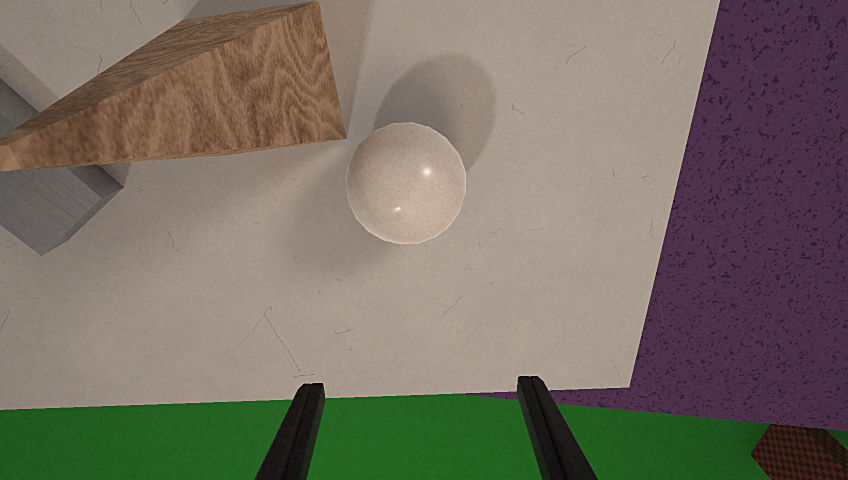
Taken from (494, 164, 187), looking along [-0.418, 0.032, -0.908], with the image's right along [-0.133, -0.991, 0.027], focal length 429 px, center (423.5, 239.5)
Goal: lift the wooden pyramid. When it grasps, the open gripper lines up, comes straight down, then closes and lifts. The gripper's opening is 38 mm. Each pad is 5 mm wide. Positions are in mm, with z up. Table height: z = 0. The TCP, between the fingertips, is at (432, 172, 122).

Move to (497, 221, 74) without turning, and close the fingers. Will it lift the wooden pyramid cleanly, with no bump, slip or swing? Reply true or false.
true
